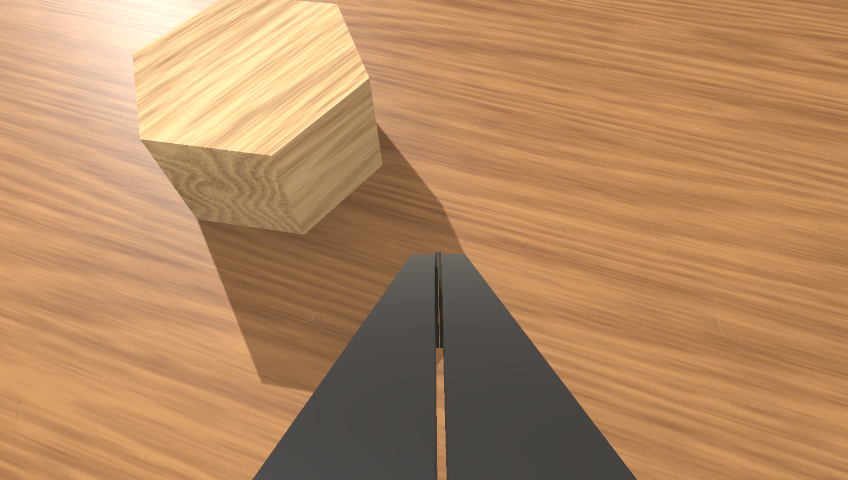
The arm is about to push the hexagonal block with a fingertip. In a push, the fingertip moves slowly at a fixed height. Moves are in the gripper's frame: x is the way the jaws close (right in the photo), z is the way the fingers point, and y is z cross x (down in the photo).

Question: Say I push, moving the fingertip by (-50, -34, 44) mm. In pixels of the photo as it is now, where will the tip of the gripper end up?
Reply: (288, 129)

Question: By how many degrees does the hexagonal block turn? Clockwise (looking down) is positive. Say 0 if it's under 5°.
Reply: 0

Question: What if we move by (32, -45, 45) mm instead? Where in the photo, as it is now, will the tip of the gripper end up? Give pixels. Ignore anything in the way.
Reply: (532, 89)
